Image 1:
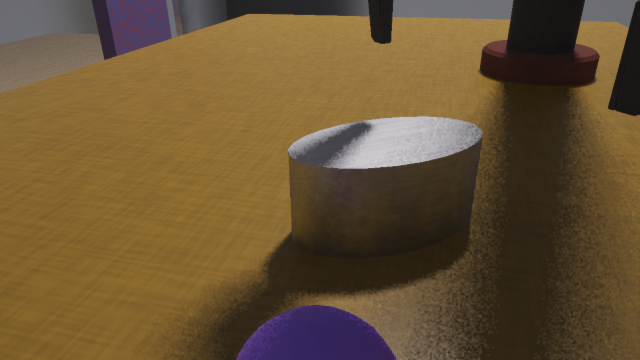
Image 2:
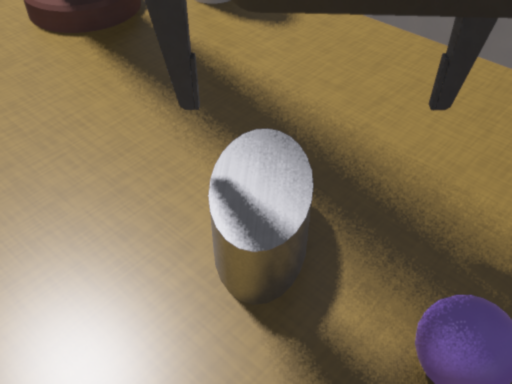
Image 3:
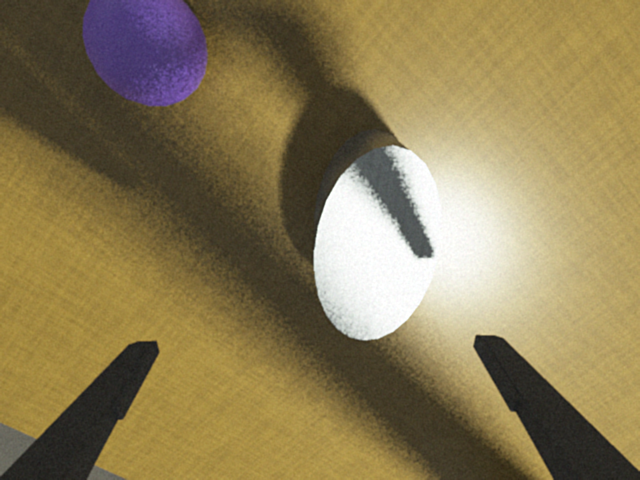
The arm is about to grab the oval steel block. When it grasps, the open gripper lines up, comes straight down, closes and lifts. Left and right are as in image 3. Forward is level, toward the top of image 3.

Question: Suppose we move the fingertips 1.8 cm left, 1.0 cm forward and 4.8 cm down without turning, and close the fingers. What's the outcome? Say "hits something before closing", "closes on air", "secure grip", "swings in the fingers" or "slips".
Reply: hits something before closing

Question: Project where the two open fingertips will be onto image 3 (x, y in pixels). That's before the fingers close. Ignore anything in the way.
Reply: (155, 246) and (388, 242)

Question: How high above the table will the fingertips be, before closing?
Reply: 1.6 cm

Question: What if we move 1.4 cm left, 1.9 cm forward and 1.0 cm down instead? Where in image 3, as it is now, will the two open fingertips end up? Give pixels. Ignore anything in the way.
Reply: (111, 272) and (424, 267)

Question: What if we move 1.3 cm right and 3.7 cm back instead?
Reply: (217, 429) and (491, 423)

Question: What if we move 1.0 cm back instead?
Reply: (164, 371) and (467, 365)
